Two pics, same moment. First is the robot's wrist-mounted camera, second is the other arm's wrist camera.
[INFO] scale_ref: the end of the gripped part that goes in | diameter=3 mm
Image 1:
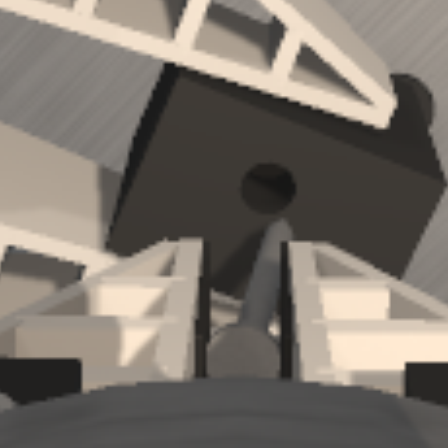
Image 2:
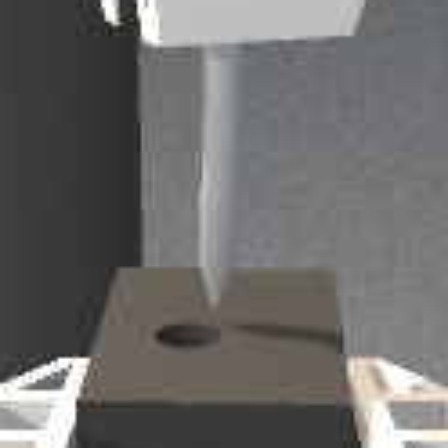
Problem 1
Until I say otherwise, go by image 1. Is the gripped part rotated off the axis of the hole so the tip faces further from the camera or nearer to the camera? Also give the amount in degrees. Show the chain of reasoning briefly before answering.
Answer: Tip at (283, 220)
30 mm back along its center line: (246, 347)
If it were straight, that would be at (289, 353)
The difference has a component of 6.5 px nearer to the camera
At about 10.43 px/mm, that's 6.5 / 10.43 = 0.6 mm
Its back end leans asin(0.6 / 30) = 1° that way, so its tip points further from the camera
Answer: 1° further
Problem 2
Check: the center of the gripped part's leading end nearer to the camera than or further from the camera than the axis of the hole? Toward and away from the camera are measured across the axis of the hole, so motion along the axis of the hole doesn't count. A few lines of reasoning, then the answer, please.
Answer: Image 1: tip at (283, 220), hole at (268, 188)
Image 2: tip at (215, 307), hole at (188, 335)
Let g be the gap along the axis, d the offset away from image 1's camera, and s the offset to the right in image 1
s ≈ 1.6 mm
In image 1 it looks 3.5 mm out along the axis: 0.36 g + 0.93 d - 0.01 s = 3.5
In image 2 it looks 2.4 mm out along the axis: 0.93 g + 0.14 d + 0.35 s = 2.4
Solving: g = 1.5 mm, d = 3.2 mm
Answer: further
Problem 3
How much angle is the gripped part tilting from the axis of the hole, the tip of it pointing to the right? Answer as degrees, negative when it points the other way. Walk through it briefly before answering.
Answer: Tip at (283, 220)
30 mm back along its center line: (246, 347)
If it were straight, that would be at (289, 353)
The difference has a component of 42.4 px to the left
At about 11.49 px/mm, that's 42.4 / 11.49 = 3.7 mm
Its back end leans asin(3.7 / 30) = 7° that way, so its tip points to the right
Answer: 7
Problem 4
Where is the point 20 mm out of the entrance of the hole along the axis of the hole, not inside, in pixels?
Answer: (269, 265)
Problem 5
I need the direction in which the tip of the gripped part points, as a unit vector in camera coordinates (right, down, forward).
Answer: [0.09, -0.25, 0.96]
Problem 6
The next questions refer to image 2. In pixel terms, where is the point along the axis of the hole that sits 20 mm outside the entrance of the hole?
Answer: (187, 109)
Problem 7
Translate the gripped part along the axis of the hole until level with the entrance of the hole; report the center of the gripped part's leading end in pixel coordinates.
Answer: (215, 324)
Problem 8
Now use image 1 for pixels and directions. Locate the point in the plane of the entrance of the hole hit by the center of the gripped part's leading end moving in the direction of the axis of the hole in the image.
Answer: (283, 215)
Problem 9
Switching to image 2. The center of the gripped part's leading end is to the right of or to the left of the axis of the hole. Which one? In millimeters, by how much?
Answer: 2.3 mm right
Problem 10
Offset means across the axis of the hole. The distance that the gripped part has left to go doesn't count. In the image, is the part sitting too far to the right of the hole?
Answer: Yes
